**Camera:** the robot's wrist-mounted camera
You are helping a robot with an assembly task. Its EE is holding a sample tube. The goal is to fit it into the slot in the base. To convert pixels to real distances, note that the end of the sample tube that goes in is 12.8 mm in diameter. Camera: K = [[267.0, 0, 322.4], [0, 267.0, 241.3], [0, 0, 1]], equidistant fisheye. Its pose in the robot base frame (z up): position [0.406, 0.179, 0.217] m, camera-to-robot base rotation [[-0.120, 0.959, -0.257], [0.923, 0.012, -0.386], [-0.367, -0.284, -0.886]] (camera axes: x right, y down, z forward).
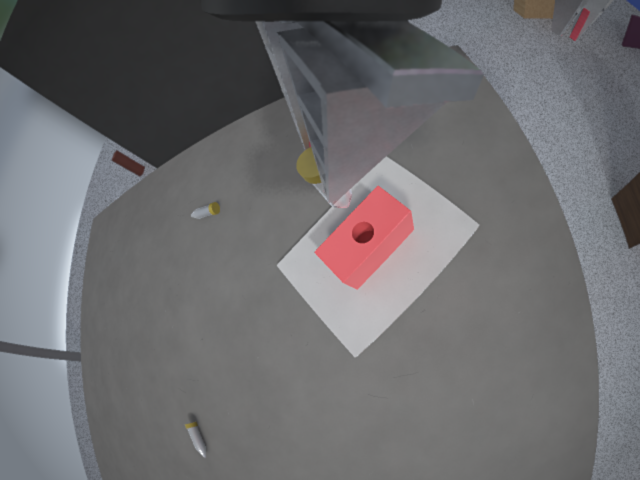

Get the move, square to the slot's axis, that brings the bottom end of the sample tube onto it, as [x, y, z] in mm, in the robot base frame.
[0.7, -1.4, 0.0]
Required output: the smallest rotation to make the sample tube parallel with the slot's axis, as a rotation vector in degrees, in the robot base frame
[0, 0, 0]
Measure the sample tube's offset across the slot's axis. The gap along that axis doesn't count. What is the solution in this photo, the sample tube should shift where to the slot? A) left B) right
A
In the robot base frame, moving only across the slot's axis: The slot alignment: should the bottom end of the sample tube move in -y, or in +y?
-y
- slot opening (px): x=362, y=232
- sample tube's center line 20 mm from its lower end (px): x=334, y=188
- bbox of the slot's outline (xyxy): [351, 221, 374, 243]
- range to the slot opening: 18.5 cm
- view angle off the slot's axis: 23°
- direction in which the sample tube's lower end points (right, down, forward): [0.37, 0.28, 0.89]
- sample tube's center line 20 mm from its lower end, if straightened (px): x=334, y=188
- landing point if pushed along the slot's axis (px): x=364, y=231
